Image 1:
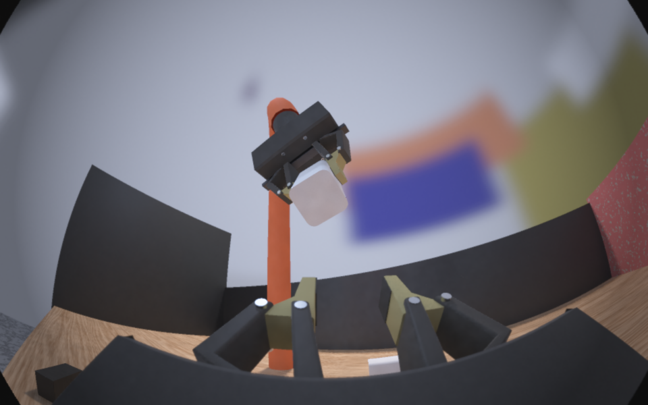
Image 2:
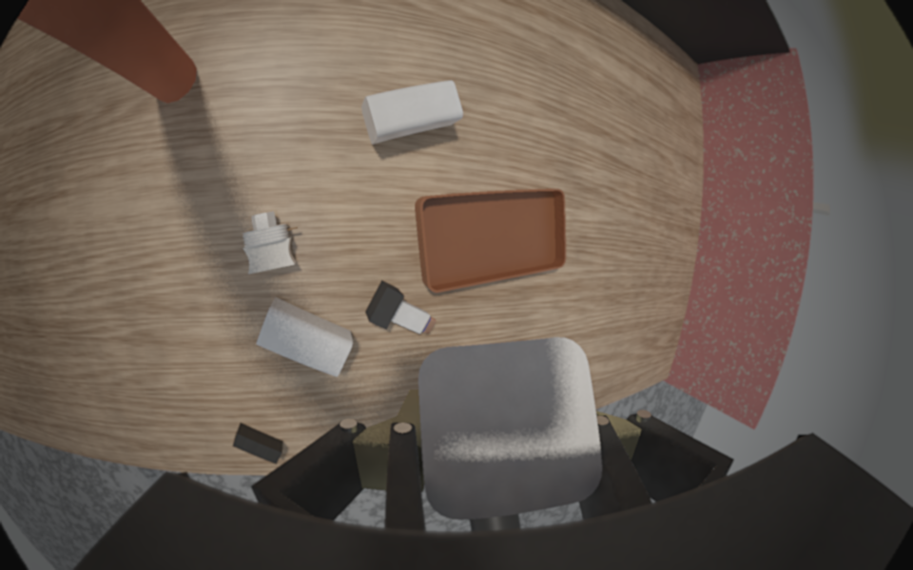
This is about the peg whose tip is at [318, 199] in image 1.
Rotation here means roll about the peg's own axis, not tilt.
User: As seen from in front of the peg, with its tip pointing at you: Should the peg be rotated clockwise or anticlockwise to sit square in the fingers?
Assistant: anticlockwise
